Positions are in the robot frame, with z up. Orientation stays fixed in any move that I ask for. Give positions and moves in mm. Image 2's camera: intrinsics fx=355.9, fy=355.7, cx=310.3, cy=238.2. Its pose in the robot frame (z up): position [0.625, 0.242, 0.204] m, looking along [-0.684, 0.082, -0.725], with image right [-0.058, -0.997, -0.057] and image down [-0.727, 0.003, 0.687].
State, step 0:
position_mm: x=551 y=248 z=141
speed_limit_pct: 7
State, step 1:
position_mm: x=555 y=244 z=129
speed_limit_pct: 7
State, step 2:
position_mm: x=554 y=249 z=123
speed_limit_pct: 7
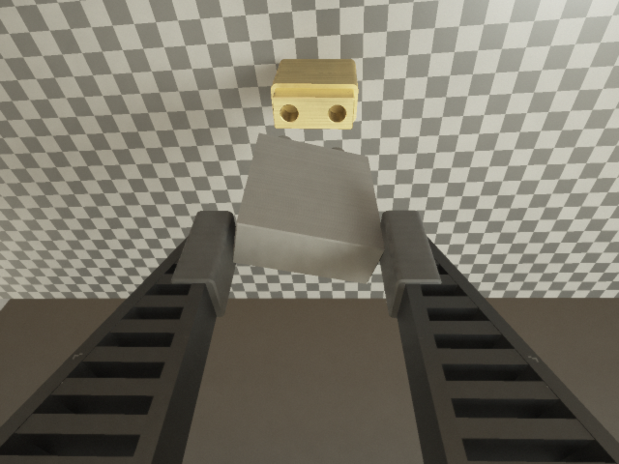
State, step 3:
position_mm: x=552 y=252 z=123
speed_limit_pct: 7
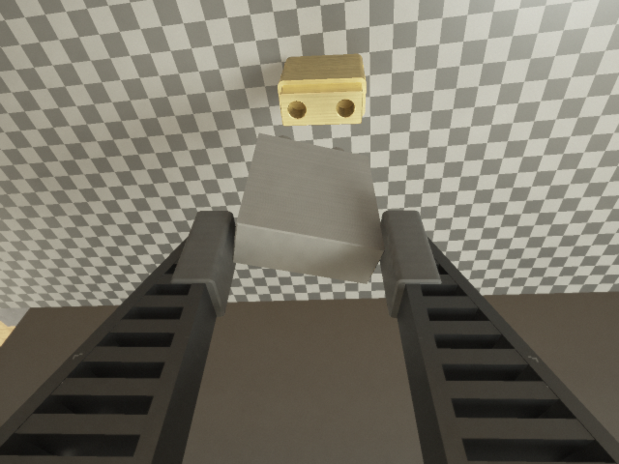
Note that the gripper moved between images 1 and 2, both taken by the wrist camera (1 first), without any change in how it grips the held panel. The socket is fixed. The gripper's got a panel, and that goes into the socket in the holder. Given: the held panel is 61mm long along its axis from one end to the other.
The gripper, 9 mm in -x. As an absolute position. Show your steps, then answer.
Now at x=552 y=252 z=123
Move by x=-9 y=0 z=0
x: 552 - 9 = 543
y: 252 + 0 = 252
z: 123 + 0 = 123
Answer: x=543 y=252 z=123

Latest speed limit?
7%
